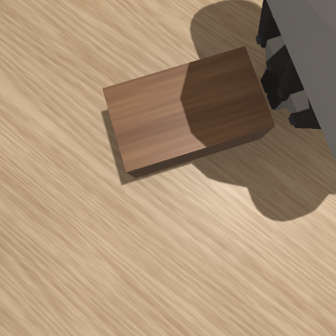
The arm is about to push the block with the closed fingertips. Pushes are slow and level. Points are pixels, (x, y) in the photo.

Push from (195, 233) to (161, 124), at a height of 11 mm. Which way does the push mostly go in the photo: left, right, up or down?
up

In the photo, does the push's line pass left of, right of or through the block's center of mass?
Left of it

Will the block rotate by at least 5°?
Yes
